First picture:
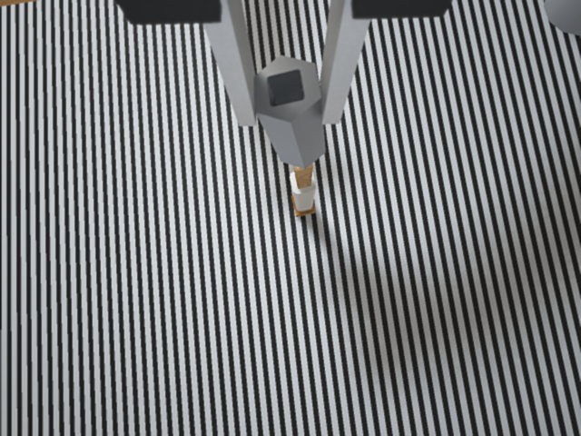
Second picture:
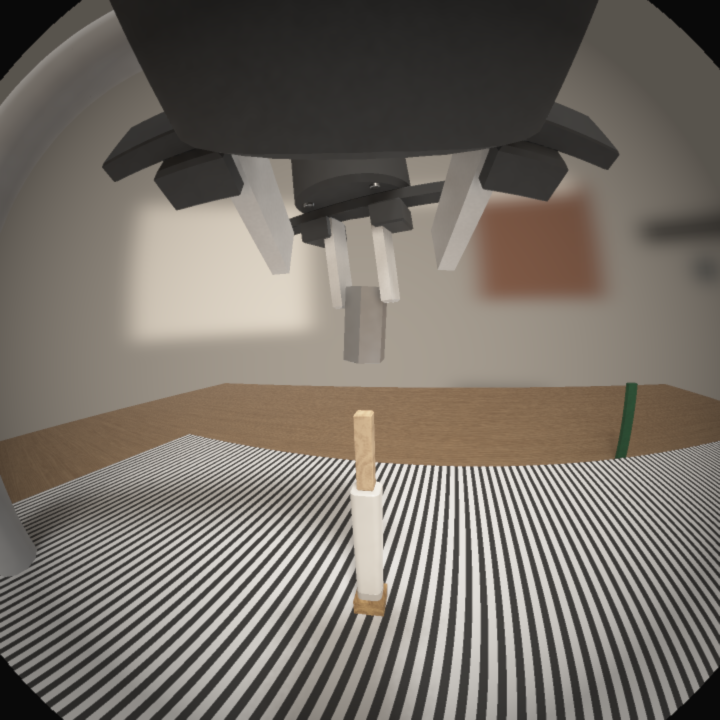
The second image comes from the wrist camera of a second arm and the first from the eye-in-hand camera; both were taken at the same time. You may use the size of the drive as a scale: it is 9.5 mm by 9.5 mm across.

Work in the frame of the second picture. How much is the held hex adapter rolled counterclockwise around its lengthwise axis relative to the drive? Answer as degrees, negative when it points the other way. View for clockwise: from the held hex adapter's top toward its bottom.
-4
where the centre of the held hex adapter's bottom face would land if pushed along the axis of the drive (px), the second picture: [366, 410]
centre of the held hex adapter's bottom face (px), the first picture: [301, 145]
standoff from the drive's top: 26.9 mm
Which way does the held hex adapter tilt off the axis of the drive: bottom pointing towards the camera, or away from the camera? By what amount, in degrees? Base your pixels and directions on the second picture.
away, 6°
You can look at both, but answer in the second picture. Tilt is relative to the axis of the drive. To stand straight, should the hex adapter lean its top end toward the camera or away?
away
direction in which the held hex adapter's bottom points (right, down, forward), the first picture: [0.16, 0.17, 0.97]
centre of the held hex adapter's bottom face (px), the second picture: [364, 360]
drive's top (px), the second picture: [363, 412]
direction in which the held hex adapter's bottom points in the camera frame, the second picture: [-0.04, 0.98, 0.21]
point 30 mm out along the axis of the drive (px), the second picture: [361, 354]
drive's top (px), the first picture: [302, 160]
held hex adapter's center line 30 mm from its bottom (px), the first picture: [289, 102]
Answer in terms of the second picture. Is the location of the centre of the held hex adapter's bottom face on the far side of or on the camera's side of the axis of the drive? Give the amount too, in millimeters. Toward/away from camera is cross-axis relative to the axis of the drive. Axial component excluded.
far side, 2.1 mm
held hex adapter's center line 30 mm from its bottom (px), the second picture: [366, 301]
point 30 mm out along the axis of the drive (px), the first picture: [301, 136]
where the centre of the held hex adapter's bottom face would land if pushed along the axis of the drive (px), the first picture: [301, 164]
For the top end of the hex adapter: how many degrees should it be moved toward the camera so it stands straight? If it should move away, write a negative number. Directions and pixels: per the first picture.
+4°
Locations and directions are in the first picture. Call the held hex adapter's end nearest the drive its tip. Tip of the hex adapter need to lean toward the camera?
No
